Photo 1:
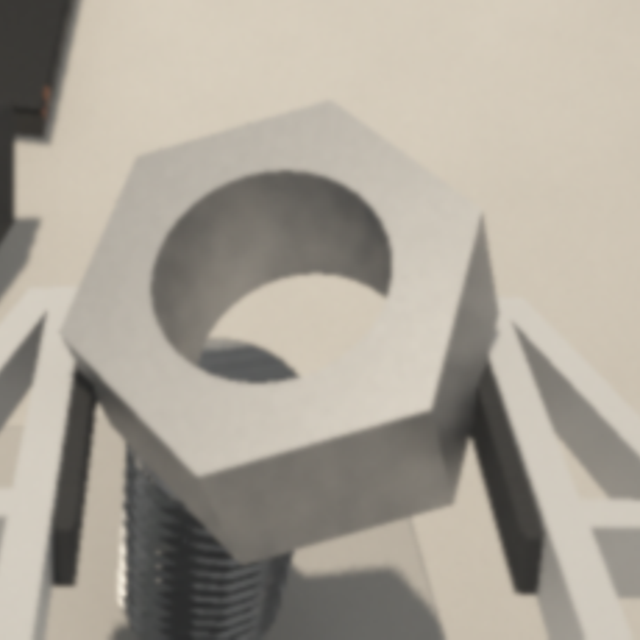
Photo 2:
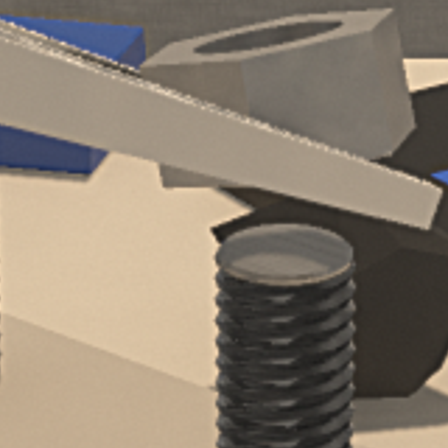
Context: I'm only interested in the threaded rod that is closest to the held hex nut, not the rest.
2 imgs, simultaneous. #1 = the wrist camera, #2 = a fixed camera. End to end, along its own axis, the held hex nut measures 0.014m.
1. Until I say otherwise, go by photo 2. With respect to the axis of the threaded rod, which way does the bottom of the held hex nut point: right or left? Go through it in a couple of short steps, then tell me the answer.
Bottom at (290, 158)
10 mm back along its center line: (274, 69)
If it were straight, that would be at (290, 72)
The difference has a component of 16.8 px left
At about 9.24 px/mm, that's 16.8 / 9.24 = 1.8 mm
Its top leans asin(1.8 / 10) = 10° that way, so its bottom points right
=> Right
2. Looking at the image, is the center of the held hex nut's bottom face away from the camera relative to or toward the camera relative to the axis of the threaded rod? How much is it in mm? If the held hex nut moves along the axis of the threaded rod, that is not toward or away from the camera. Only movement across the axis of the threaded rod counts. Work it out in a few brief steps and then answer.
Photo 2: bottom at (290, 158), threaded rod at (284, 249)
Photo 1: bottom at (305, 372), threaded rod at (225, 419)
Let g be the gap along the axis, d the offset away from photo 2's camera, and s the offset to the right in photo 2
s ≈ 0.7 mm
In photo 2 it looks 9.9 mm out along the axis: 0.92 g + 0.4 d = 9.9
In photo 1 it looks 5.3 mm across the axis (right is positive): -0.86 d + 0.51 s = 5.3
Solving: g = 13.3 mm, d = -5.7 mm
=> 5.7 mm toward
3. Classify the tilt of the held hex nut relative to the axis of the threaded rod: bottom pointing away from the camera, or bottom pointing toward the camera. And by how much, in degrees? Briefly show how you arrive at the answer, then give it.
If it were straight, the held hex nut would be seen about 68° from end-on
It's seen about 81° from end-on
Its top leans 81 - 68 = 13° away from the camera, so its bottom points toward the camera
=> 13° toward
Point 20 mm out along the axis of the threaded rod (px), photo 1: (245, 281)
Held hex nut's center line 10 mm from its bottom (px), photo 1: (280, 299)
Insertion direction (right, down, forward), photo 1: [-0.07, 0.70, 0.71]
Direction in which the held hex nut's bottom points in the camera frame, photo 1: [0.21, 0.69, 0.70]
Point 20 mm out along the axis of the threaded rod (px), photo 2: (284, 82)
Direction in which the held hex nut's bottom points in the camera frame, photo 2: [0.18, 0.97, 0.16]
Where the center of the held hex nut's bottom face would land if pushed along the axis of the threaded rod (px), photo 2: (290, 270)
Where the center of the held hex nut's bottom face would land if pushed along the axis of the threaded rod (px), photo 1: (286, 457)
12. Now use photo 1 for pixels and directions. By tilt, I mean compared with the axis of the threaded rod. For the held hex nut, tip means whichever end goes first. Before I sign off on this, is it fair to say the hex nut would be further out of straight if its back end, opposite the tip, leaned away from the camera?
No
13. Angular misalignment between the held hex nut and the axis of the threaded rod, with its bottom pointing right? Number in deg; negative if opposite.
+16
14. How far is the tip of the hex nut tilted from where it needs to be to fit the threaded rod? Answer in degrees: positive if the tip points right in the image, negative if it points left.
+16°
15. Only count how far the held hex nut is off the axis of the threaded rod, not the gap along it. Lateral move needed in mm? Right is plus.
-5.4 mm
